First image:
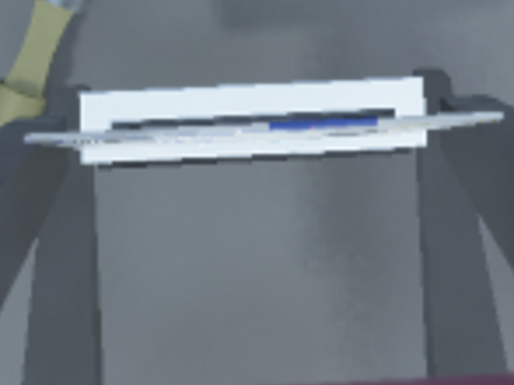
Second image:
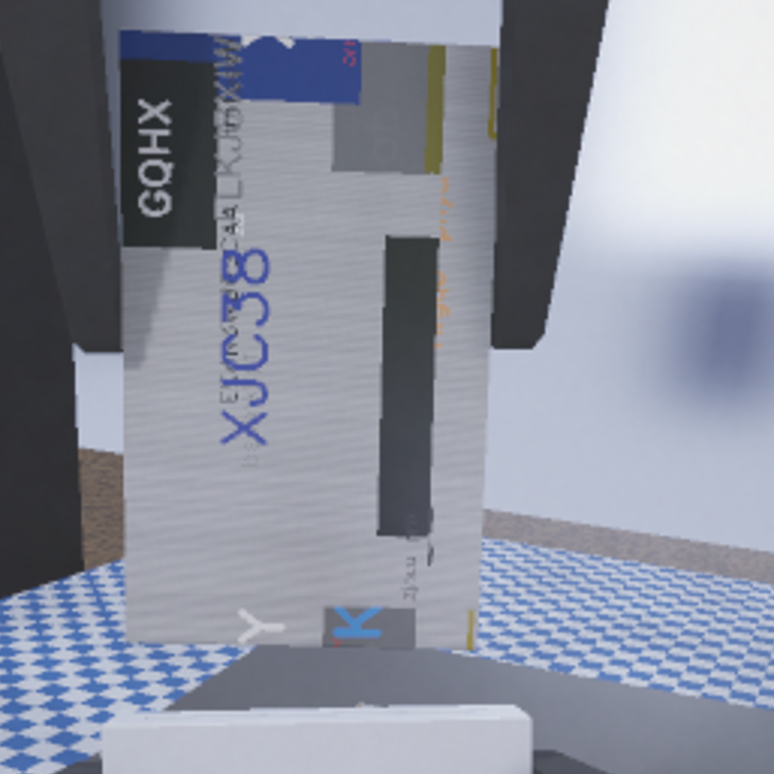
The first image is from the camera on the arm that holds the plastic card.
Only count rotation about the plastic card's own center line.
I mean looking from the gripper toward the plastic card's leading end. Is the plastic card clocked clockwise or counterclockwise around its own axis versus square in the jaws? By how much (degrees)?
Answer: 0 degrees
